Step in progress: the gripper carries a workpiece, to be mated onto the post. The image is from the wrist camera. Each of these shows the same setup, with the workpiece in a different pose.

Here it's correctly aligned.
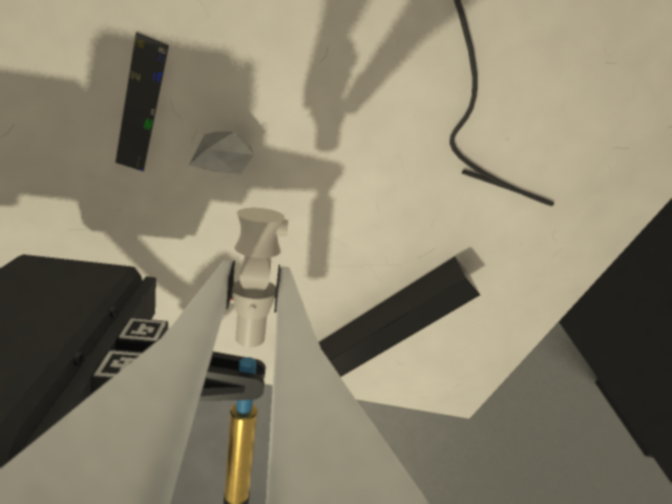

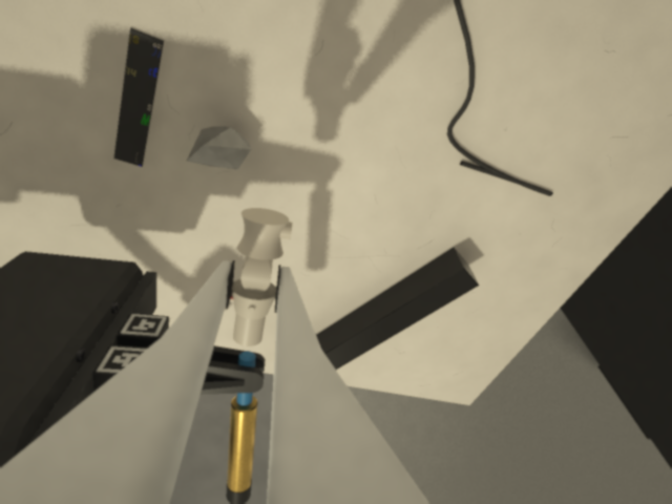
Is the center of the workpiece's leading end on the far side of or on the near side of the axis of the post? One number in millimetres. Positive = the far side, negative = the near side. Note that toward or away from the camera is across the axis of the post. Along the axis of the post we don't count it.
-3
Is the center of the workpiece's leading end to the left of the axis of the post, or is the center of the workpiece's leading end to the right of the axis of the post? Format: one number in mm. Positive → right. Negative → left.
0
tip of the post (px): (247, 353)
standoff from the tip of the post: 10 mm

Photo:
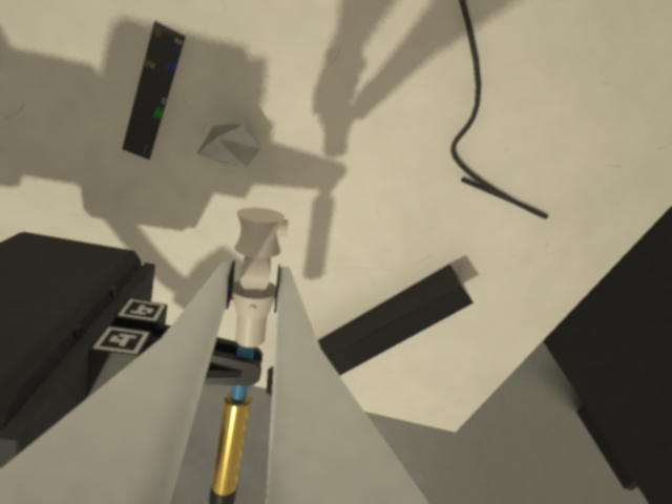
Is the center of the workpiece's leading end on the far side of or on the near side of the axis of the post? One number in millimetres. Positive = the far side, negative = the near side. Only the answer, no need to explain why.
-3
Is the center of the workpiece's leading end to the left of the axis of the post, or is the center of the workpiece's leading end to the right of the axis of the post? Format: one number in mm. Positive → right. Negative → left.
1
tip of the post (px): (246, 345)
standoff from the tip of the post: 5 mm

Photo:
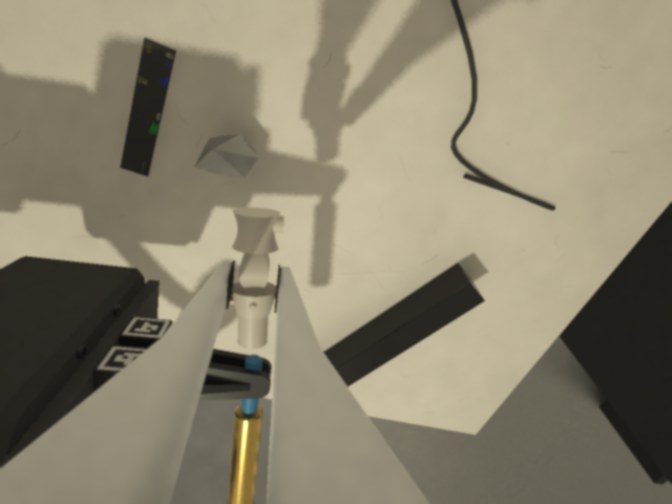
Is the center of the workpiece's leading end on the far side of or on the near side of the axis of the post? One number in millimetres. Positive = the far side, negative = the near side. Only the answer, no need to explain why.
0
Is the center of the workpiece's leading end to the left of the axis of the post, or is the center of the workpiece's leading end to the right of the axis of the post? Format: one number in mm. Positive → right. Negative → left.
-1
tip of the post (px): (254, 357)
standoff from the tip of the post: 7 mm

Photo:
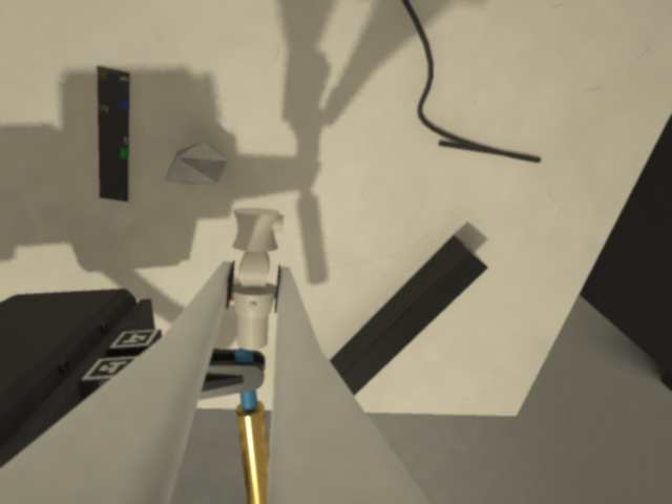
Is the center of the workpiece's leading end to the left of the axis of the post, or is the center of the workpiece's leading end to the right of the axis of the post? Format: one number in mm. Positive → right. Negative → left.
4
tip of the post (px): (243, 349)
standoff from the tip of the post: 2 mm

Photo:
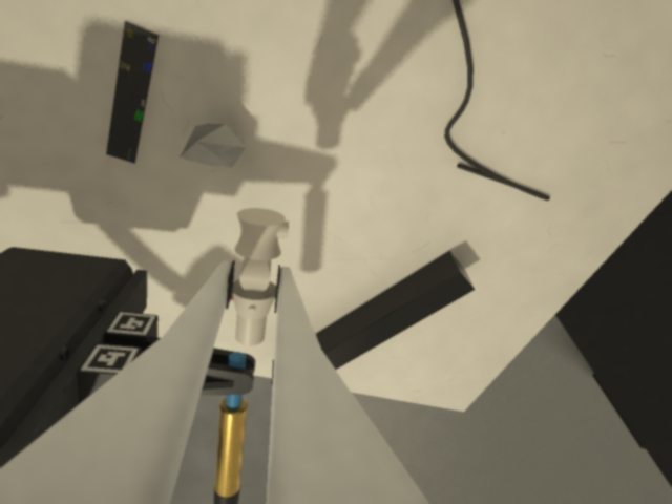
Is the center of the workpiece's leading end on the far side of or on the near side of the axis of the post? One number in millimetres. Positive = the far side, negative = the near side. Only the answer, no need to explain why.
1
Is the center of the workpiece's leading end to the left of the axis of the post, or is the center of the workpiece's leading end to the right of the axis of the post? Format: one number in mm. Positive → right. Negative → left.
4
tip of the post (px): (237, 354)
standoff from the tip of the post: 8 mm

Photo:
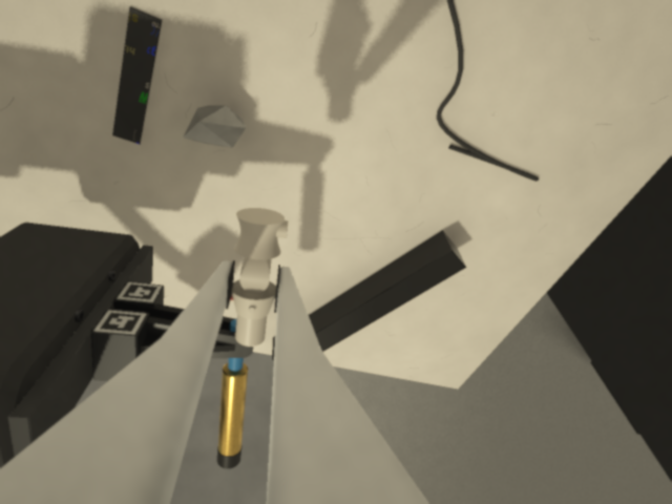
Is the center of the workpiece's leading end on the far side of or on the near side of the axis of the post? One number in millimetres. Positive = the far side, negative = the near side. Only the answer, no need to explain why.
-16
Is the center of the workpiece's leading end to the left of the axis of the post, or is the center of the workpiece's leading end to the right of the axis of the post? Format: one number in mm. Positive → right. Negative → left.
5
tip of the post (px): (238, 320)
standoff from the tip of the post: 3 mm

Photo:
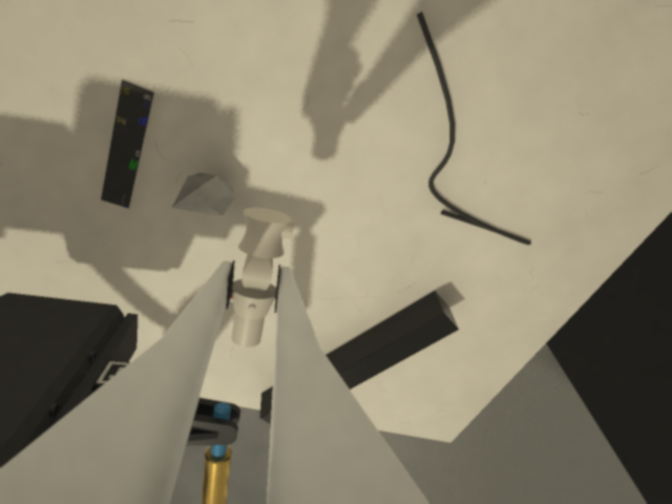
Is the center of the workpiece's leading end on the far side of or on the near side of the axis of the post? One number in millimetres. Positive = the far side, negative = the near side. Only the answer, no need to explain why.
1
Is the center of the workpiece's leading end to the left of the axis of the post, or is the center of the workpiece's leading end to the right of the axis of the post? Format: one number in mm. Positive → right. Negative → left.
7
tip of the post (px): (222, 405)
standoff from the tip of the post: 34 mm
